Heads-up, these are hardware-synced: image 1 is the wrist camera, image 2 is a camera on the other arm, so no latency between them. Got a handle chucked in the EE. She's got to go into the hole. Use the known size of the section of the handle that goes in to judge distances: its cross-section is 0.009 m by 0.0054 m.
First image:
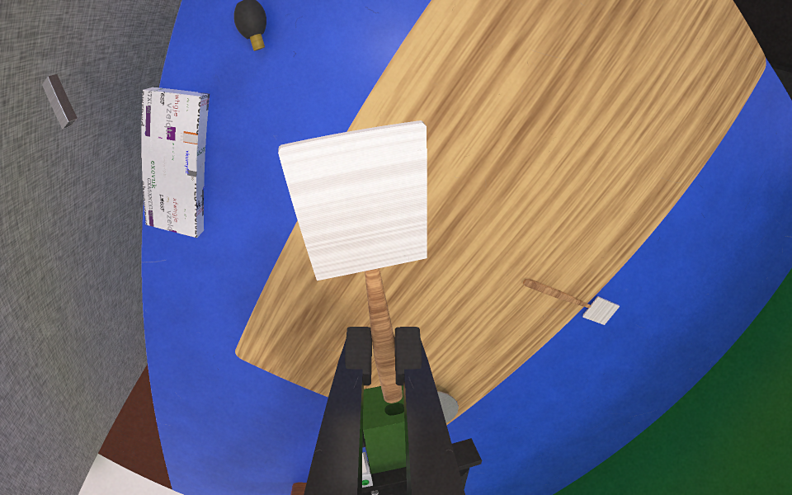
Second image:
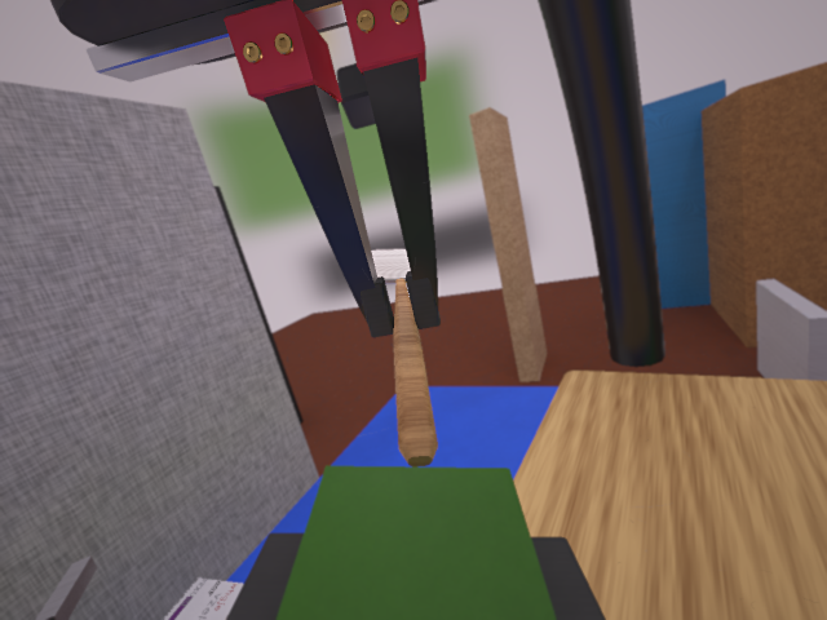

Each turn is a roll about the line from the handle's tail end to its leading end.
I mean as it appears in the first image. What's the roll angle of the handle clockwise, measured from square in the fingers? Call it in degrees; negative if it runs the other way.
-12
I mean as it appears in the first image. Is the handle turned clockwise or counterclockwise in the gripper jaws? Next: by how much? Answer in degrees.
12 degrees counterclockwise
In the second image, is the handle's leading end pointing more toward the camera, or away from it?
toward
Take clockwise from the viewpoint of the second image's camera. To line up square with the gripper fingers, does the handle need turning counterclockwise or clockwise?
counterclockwise
